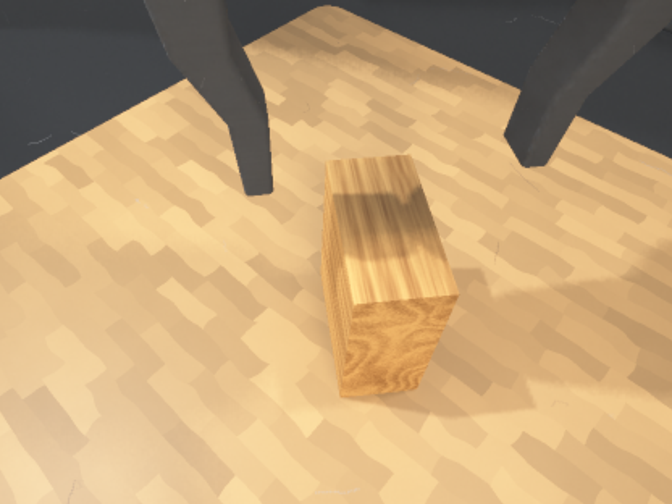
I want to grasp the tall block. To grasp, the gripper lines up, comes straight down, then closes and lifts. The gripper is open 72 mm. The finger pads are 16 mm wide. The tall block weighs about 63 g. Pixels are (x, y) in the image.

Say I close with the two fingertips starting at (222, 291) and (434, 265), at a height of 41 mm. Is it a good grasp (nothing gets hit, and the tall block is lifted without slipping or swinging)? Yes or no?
Yes
